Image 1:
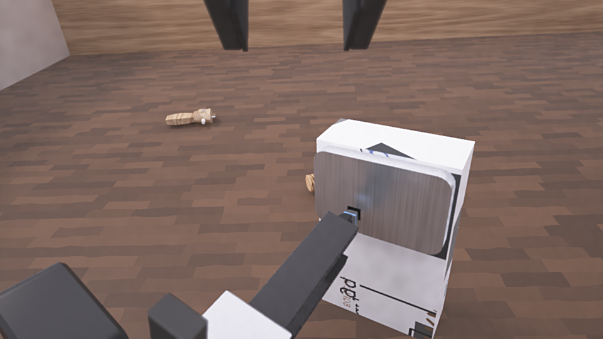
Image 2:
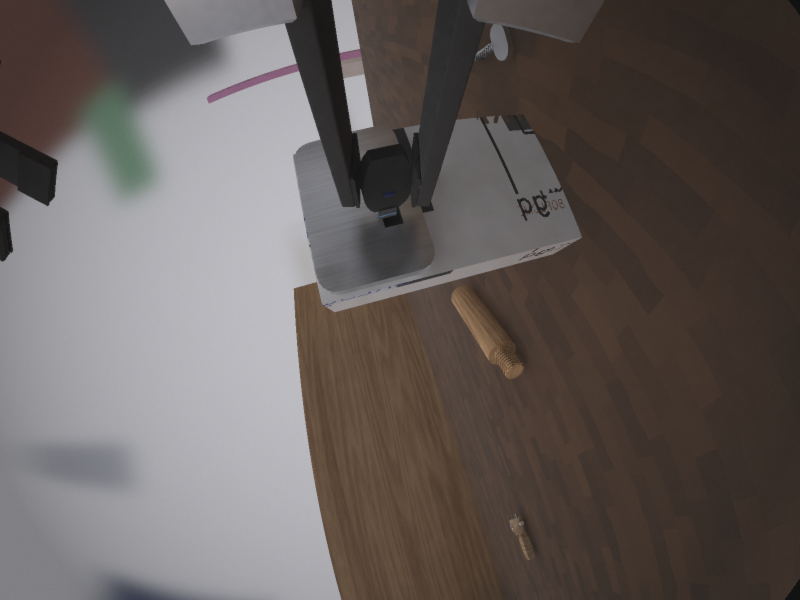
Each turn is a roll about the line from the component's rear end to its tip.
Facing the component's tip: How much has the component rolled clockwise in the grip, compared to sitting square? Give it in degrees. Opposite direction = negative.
14
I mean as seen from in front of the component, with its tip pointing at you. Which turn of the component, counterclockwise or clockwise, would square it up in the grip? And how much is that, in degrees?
Counterclockwise, 14 degrees
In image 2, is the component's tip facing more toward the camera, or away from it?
Away
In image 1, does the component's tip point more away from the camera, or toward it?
Away
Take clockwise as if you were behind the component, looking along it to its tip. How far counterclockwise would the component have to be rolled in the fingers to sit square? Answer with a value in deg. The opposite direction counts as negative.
-14
